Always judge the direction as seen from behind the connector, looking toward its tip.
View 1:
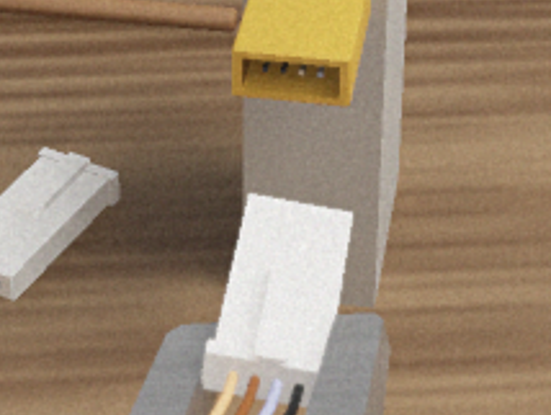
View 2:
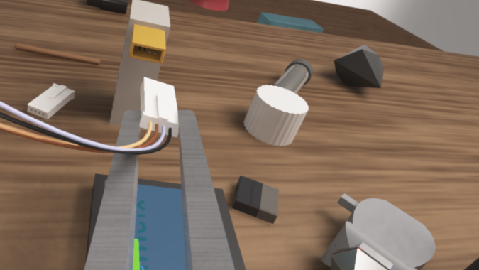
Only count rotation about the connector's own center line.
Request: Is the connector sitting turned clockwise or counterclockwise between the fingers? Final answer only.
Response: Clockwise
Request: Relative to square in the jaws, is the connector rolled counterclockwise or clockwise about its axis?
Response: Clockwise
